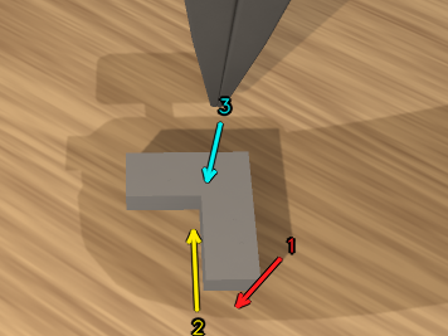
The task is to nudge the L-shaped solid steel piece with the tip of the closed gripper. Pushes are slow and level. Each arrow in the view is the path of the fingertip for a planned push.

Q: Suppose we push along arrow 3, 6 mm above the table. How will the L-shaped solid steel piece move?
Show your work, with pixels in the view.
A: The push goes from (220, 123) to (207, 180).
In the view, it goes mostly down.
The center of mass is at (203, 205).
The push's line passes through the center of mass.
Pushing down, through the center of mass, slides it with almost no turn.
Answer: It slides along with almost no turn.
